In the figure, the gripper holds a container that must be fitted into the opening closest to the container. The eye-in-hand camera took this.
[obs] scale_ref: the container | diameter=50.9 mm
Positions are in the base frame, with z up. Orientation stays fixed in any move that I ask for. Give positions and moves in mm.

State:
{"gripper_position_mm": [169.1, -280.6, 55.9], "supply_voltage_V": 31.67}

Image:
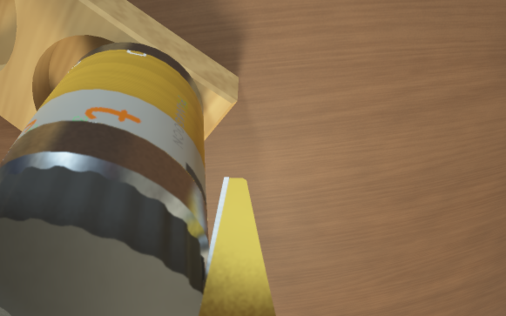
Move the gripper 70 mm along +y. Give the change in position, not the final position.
[0.0, 70.0, 0.0]
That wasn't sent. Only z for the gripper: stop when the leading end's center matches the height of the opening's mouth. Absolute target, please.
[169.1, -280.6, 53.0]
